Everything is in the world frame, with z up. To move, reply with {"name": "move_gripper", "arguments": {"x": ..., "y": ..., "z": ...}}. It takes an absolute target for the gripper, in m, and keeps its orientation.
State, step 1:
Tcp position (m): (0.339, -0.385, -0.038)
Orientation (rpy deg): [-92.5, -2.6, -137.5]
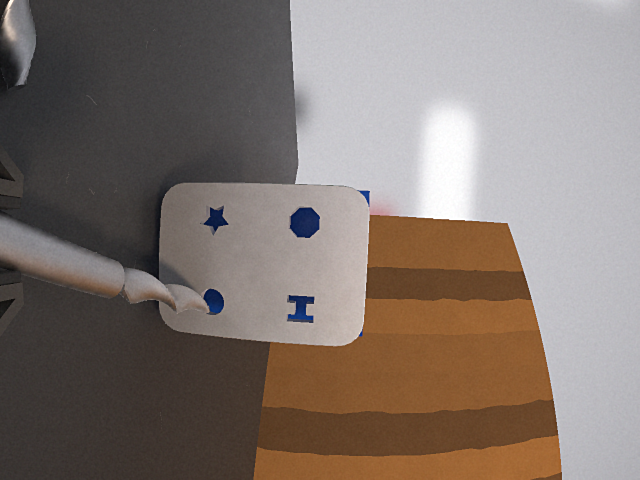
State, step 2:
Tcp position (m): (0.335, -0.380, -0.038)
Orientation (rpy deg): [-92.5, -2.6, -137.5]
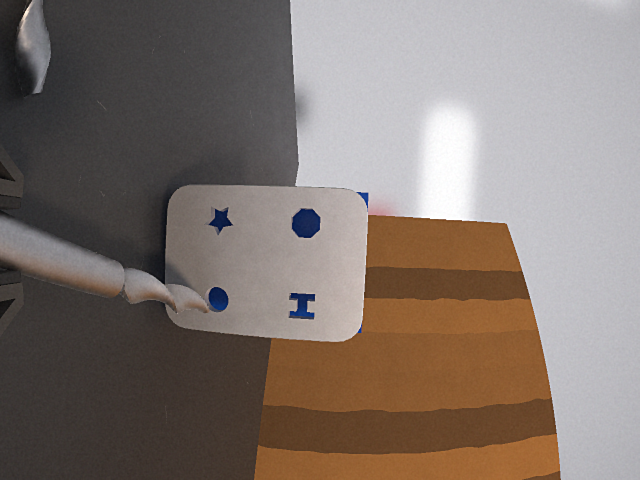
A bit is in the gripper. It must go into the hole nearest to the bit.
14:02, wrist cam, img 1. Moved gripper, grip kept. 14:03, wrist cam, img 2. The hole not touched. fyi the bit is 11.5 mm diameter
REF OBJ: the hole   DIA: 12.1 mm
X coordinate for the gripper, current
0.335 m
